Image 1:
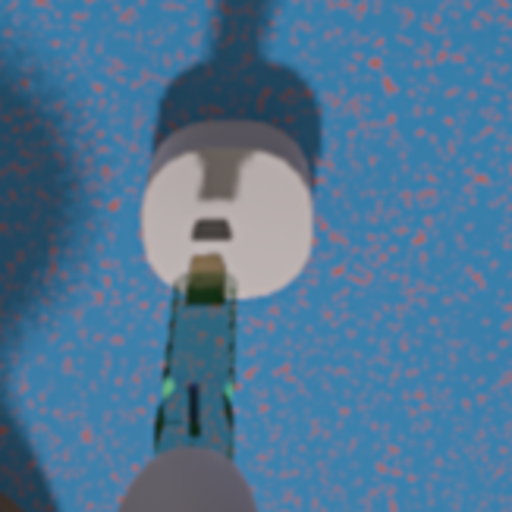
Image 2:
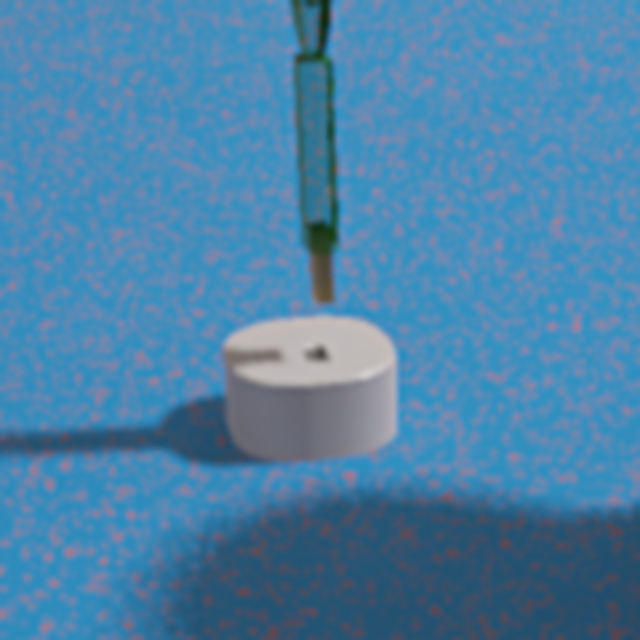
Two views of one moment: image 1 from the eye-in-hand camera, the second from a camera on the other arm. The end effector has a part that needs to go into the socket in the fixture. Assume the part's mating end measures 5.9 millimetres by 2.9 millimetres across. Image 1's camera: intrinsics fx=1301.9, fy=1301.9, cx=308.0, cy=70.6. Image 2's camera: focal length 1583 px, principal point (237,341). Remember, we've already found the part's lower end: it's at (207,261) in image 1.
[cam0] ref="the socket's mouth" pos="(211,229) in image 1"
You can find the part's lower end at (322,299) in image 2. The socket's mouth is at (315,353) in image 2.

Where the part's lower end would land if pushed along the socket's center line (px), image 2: (324,353)
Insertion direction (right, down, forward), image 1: [-0.04, -0.29, 0.96]
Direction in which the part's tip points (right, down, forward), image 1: [-0.04, -0.29, 0.95]
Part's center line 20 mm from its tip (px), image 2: (317,171)
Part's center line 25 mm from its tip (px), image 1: (201,344)
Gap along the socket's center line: 8.9 mm
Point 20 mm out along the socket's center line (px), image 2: (310,229)
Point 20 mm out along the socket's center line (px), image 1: (207,287)
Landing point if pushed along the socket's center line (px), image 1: (209,237)
